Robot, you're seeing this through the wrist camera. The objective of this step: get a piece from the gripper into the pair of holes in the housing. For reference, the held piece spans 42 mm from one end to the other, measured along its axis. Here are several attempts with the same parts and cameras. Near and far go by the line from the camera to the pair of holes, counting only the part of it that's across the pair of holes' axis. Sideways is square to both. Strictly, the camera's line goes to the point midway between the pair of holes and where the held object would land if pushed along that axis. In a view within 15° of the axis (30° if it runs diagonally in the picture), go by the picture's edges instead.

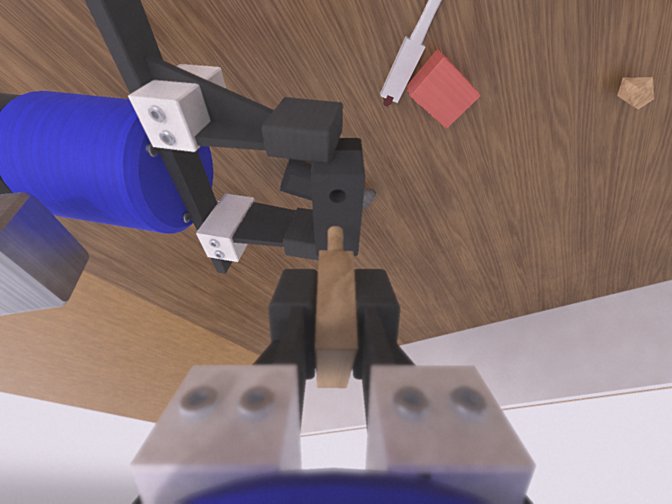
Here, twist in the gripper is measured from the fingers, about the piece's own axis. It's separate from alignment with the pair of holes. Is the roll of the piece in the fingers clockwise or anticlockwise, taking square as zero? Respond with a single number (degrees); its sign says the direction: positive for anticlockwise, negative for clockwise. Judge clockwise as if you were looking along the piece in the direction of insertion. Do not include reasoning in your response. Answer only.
-2
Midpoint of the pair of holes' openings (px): [337, 220]
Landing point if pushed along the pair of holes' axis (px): [334, 228]
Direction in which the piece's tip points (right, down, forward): [0.00, -0.79, 0.61]

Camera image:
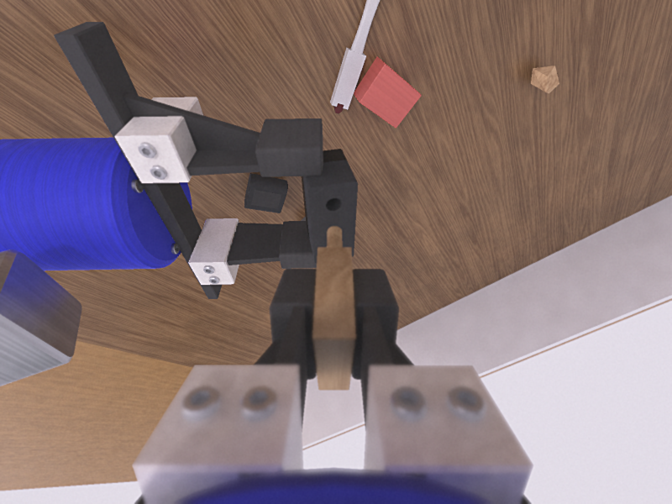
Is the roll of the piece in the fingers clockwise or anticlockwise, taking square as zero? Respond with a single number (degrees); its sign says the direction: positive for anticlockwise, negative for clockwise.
0
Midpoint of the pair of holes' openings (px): [334, 227]
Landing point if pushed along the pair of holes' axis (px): [326, 226]
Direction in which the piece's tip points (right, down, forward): [0.00, -0.74, 0.67]

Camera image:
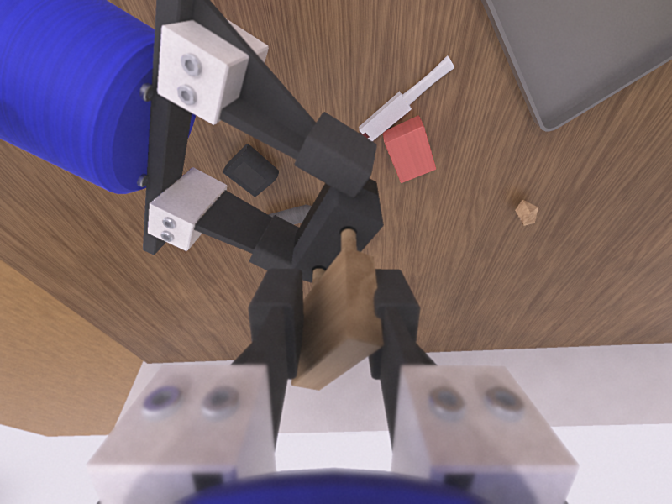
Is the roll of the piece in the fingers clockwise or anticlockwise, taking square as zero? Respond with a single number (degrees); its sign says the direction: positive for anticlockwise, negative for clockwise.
-27
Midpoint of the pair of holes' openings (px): [332, 252]
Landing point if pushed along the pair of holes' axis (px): [332, 253]
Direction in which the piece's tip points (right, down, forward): [0.00, -0.73, 0.68]

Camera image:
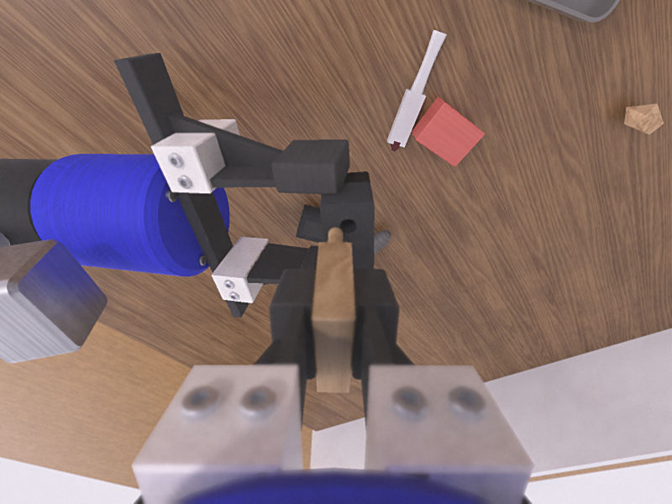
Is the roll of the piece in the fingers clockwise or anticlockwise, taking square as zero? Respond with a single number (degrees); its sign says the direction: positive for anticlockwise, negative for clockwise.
0
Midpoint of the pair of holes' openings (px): [349, 252]
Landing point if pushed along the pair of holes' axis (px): [335, 256]
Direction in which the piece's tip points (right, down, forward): [0.01, -0.64, 0.77]

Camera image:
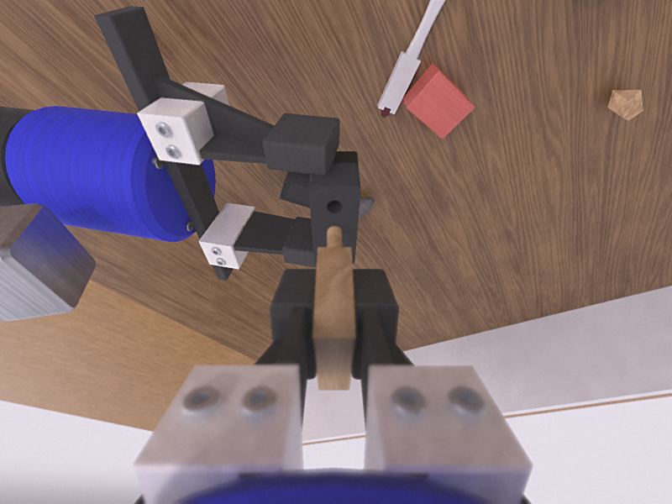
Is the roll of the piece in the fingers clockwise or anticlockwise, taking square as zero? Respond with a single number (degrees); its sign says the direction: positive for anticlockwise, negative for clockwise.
0
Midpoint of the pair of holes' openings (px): [334, 230]
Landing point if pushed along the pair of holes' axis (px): [334, 230]
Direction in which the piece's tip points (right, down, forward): [0.00, -0.74, 0.67]

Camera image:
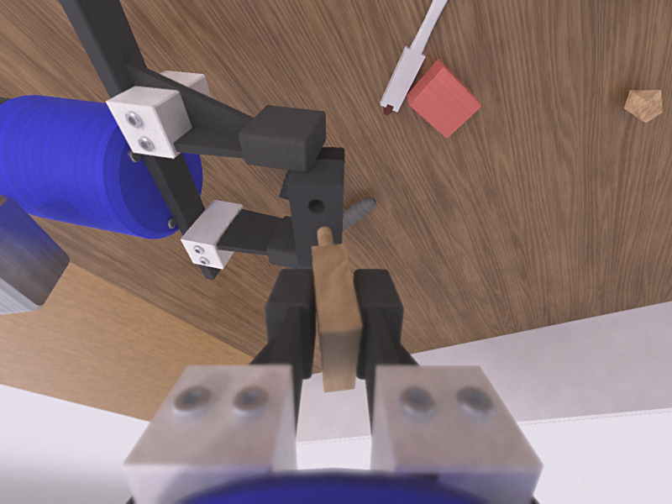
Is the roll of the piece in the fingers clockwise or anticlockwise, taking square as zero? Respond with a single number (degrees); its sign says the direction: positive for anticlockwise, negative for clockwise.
0
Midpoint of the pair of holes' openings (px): [317, 231]
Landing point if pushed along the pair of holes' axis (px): [326, 243]
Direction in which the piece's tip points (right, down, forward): [-0.12, -0.69, 0.71]

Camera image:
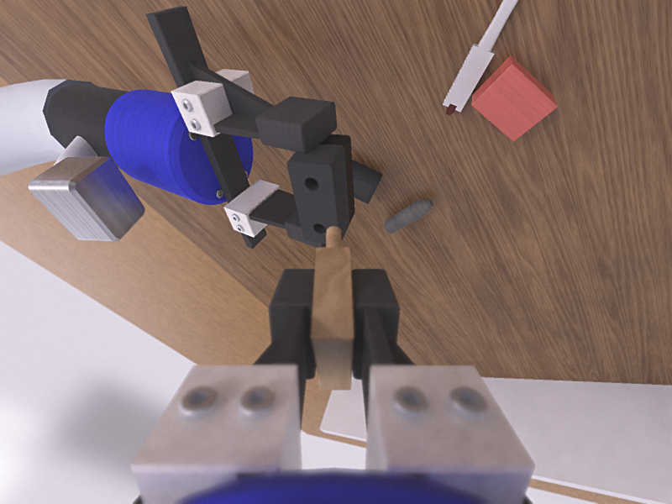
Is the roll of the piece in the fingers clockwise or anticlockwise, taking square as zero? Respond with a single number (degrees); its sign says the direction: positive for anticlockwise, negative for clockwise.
2
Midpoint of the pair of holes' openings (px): [315, 208]
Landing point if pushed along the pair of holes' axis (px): [350, 219]
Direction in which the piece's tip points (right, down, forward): [0.00, -0.74, 0.67]

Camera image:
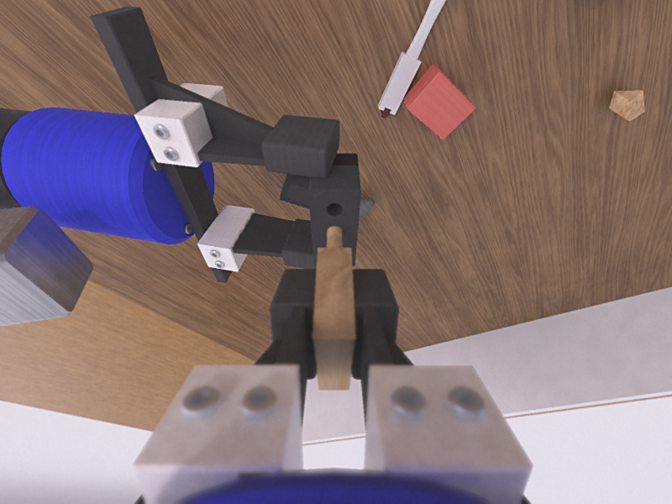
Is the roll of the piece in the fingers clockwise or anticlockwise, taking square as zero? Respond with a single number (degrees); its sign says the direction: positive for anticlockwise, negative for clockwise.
0
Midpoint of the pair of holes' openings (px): [334, 232]
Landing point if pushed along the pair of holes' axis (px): [334, 233]
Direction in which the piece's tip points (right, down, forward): [0.00, -0.74, 0.67]
